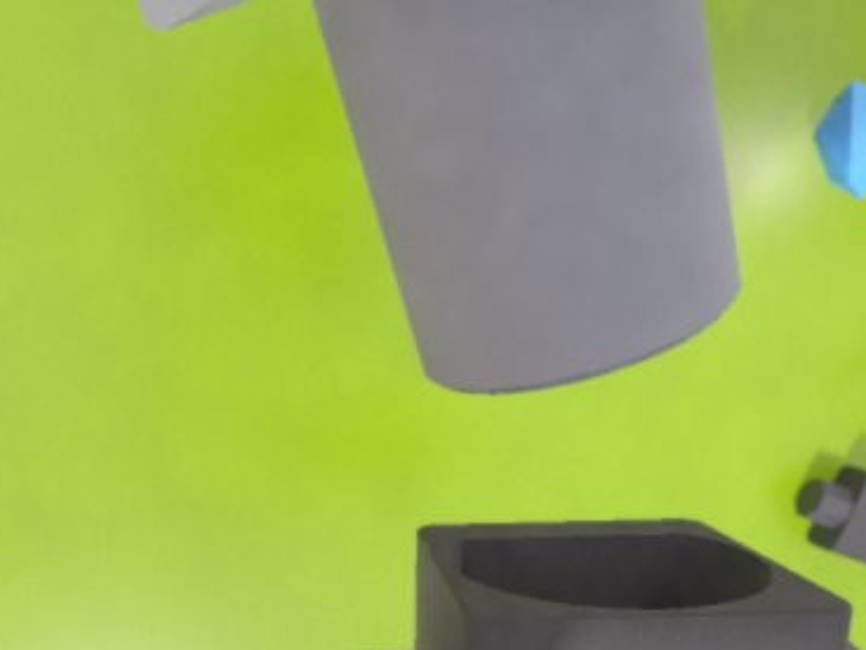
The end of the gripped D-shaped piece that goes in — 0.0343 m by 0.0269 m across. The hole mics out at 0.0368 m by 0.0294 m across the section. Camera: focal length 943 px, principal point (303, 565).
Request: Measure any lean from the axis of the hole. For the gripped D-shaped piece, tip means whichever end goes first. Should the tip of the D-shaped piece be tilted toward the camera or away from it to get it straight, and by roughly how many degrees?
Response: Toward the camera, 15.6°

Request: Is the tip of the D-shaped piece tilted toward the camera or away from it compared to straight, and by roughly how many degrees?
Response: Away from the camera, 15.6°

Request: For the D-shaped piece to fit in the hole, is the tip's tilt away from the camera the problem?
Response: Yes

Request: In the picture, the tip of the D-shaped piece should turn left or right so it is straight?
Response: left

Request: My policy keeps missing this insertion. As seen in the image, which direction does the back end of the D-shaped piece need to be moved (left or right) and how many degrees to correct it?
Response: Right, 14.7 degrees

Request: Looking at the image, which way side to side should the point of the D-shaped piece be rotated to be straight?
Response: Left

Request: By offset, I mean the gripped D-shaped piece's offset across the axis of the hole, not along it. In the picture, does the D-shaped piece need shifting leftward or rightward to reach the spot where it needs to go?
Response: It needs shifting rightward.

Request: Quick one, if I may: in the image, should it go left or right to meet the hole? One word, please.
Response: right
